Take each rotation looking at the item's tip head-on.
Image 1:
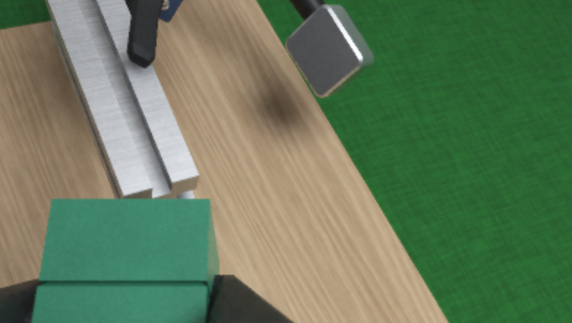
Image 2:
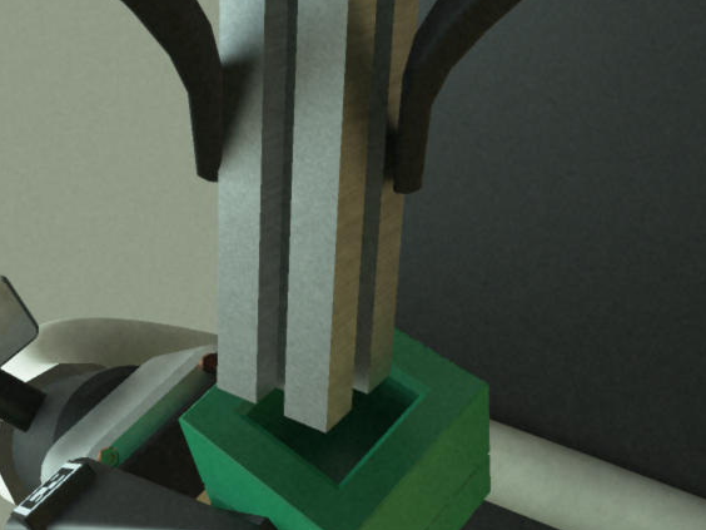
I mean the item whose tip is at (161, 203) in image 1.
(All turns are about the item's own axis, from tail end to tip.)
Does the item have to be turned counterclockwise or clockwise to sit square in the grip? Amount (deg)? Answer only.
28° clockwise
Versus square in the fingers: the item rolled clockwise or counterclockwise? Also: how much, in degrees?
28° counterclockwise
